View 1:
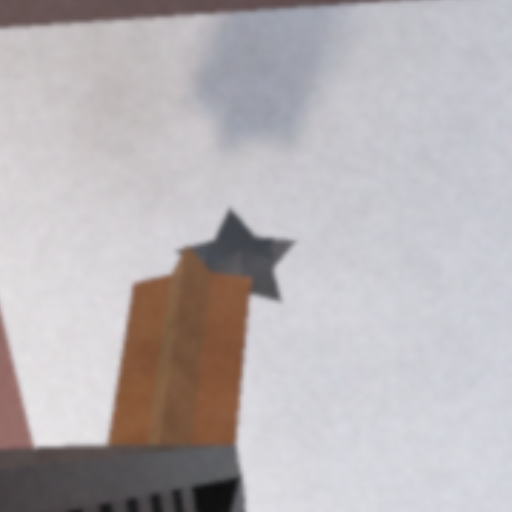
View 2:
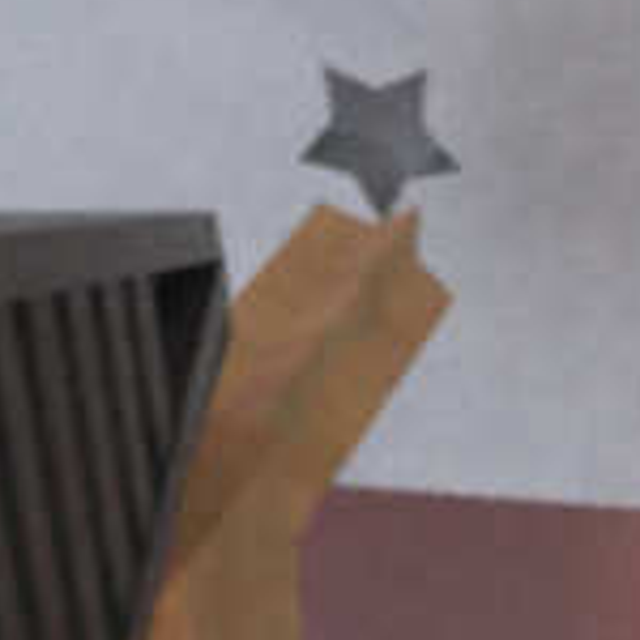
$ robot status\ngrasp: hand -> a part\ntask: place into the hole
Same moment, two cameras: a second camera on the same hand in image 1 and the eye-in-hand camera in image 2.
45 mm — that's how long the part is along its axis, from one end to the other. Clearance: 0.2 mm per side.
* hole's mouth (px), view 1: [238, 262]
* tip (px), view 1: [195, 296]
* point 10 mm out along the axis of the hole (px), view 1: [242, 347]
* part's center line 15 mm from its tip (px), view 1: [177, 441]
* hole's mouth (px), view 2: [378, 138]
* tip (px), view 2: [373, 269]
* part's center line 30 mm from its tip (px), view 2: [177, 528]
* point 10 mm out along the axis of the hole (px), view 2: [307, 201]
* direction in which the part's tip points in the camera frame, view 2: [0.09, -0.41, 0.91]
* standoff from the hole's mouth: 0.9 cm
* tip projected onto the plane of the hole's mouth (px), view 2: [433, 210]
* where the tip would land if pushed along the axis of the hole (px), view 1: [193, 222]
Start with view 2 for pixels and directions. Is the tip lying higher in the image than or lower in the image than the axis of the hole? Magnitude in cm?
lower, 0.3 cm
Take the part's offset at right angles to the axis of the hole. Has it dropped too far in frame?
Yes
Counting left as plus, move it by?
2 mm
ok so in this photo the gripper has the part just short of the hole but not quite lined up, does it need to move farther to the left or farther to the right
farther to the left
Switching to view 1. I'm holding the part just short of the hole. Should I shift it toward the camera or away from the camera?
I should shift it away from the camera.
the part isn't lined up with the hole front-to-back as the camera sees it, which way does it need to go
back, away from the camera
